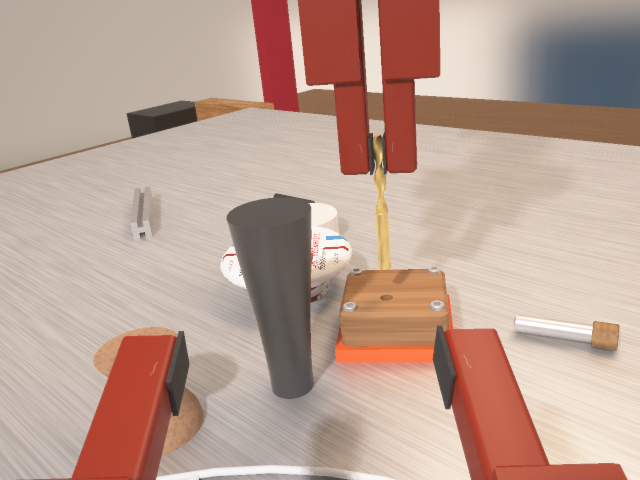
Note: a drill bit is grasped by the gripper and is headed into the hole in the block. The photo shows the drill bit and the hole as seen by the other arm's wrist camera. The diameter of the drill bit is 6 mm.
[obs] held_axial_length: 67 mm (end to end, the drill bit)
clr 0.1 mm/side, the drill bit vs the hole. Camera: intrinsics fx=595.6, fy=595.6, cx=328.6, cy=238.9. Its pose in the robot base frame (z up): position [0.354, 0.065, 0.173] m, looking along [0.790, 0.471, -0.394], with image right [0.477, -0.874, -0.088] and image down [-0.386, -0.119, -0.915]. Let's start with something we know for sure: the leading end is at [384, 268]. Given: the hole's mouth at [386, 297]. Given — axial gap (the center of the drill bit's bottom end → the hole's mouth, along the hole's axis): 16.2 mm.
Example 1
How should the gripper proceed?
It's lined up and straight, so guide it straight in.
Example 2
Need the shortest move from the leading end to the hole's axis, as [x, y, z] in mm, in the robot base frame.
[-0.1, -0.1, 0.0]
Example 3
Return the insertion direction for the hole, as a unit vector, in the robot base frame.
[0.00, 0.00, -1.00]
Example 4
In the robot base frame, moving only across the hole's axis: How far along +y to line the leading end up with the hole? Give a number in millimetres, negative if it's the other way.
-0.1
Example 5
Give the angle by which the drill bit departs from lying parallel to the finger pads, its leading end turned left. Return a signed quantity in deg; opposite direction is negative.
0.0
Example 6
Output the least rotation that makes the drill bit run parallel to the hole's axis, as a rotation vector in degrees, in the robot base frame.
[0, 0, 0]
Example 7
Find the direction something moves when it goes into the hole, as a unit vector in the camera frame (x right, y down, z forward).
[0.09, 0.91, 0.39]
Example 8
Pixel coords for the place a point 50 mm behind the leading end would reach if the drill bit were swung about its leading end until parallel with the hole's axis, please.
[379, 170]
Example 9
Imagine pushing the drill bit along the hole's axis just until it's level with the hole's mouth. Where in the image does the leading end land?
[386, 297]
